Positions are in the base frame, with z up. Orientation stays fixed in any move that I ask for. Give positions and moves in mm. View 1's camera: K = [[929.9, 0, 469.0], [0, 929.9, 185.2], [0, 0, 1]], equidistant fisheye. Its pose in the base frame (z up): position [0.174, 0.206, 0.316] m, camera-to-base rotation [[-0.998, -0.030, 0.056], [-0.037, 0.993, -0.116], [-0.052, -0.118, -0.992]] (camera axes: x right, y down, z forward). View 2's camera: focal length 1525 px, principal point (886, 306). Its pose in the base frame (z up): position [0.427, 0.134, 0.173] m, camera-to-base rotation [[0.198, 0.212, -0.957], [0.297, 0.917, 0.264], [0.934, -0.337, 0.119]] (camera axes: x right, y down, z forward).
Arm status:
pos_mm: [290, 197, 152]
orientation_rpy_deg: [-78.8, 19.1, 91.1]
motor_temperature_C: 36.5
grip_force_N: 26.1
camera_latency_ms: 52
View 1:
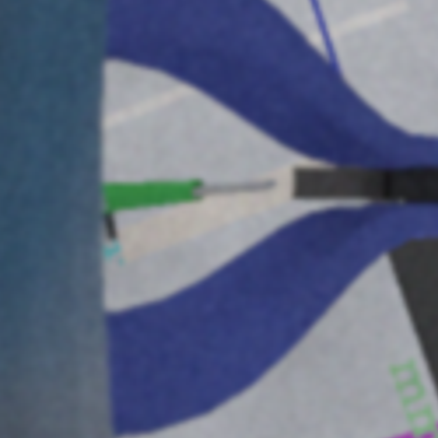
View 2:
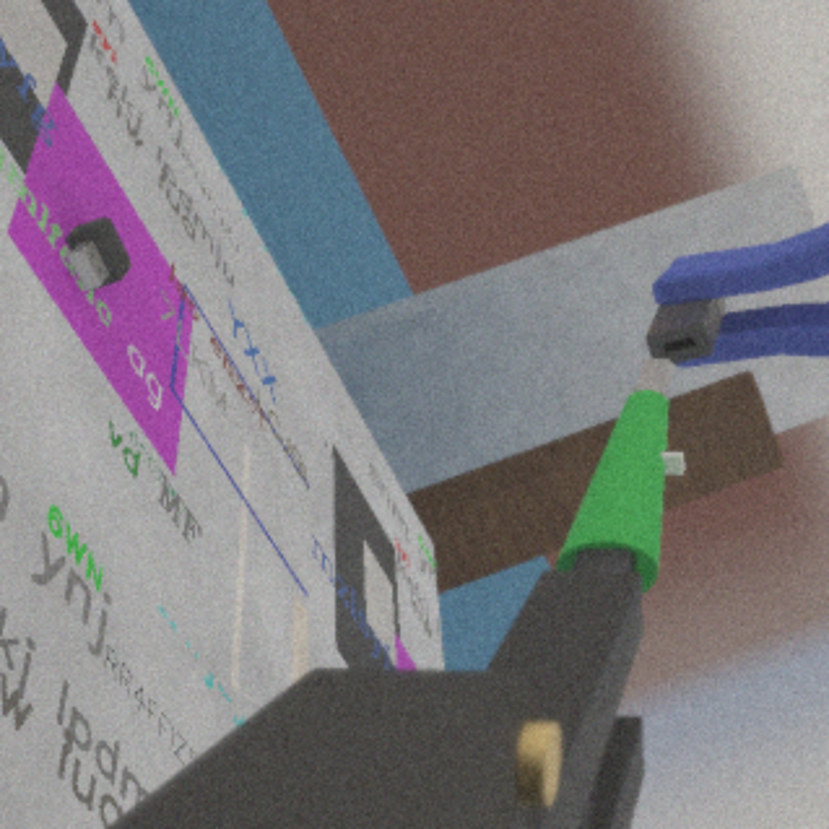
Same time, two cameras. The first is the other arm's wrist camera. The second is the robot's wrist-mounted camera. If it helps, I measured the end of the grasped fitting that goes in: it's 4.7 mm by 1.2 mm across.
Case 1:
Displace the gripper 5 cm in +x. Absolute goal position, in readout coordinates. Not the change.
[340, 197, 152]

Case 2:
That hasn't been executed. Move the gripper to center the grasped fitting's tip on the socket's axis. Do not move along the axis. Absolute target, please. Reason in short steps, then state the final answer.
Now at [290, 197, 152]
Move by [0, 0, 2]
x: 290 + 0 = 290
y: 197 + 0 = 197
z: 152 + 2 = 154
So: [290, 197, 154]
